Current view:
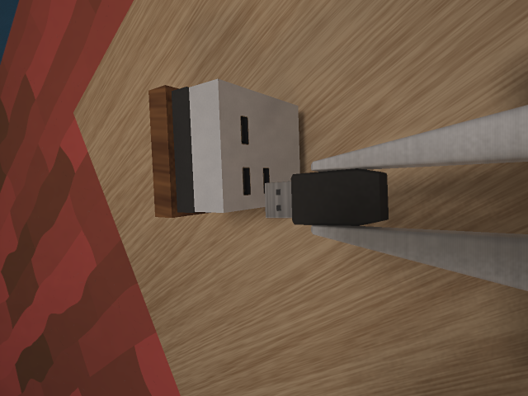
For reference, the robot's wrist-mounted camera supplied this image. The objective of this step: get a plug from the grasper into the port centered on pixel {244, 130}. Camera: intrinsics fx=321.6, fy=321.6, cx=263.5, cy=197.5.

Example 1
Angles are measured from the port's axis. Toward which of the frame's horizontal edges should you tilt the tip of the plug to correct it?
Toward the top edge
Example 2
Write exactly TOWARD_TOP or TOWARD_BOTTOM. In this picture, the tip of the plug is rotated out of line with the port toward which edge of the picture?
TOWARD_BOTTOM
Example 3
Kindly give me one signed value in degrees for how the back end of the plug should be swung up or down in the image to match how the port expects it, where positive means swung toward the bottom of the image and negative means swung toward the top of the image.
+2.1°
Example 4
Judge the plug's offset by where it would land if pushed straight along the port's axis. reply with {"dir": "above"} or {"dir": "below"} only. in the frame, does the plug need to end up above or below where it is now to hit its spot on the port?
{"dir": "above"}
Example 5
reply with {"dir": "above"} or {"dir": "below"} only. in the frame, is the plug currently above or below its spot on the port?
{"dir": "below"}
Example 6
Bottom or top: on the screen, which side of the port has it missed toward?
bottom
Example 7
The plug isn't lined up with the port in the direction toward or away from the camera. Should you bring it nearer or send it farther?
Farther
